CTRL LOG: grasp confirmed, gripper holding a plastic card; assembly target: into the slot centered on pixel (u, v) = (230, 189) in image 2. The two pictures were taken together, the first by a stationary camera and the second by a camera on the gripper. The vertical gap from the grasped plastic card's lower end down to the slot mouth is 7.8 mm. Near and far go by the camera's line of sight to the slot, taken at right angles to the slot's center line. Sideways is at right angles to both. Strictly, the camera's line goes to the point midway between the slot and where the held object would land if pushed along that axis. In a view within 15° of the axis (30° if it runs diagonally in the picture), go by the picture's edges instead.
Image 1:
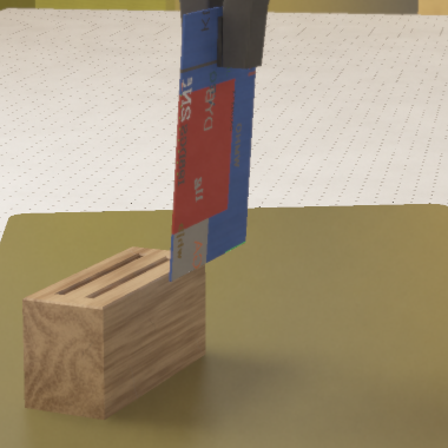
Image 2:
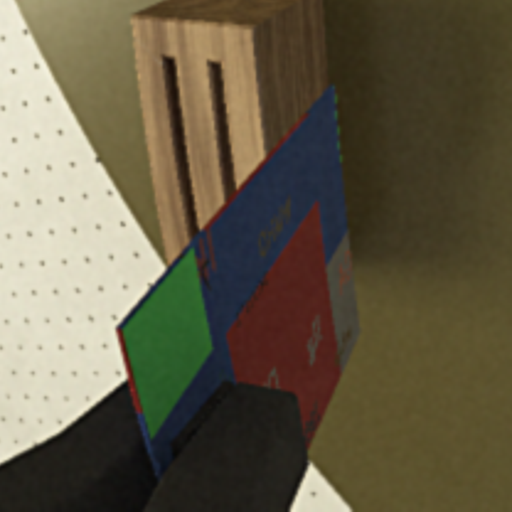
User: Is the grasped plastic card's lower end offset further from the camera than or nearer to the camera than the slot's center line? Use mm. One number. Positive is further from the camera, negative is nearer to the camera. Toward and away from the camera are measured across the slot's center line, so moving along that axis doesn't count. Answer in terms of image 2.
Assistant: -21

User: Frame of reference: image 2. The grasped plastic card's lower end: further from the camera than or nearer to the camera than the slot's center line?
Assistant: Nearer

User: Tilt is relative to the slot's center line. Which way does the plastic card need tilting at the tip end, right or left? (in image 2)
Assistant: Right

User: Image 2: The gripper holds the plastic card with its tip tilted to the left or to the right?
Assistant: The tip is tilted to the left.

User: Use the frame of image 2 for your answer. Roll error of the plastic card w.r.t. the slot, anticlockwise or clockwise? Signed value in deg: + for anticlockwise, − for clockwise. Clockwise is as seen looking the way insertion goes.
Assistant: -1
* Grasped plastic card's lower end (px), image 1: (209, 261)
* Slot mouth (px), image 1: (131, 276)
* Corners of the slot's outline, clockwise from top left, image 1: (86, 297), (166, 256), (172, 257), (92, 297)
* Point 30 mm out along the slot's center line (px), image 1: (130, 189)
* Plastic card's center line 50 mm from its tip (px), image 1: (217, 114)
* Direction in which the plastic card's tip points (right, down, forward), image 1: [-0.07, 0.99, 0.15]
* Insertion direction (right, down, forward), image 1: [-0.01, 0.99, 0.13]
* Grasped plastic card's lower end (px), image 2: (344, 215)
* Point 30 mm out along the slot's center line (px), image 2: (162, 252)
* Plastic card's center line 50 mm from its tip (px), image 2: (259, 357)
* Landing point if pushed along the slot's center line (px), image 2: (357, 199)
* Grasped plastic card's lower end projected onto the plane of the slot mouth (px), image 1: (209, 284)

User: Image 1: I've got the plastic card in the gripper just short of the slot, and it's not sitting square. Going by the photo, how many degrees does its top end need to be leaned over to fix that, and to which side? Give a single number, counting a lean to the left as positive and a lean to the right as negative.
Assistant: 3°
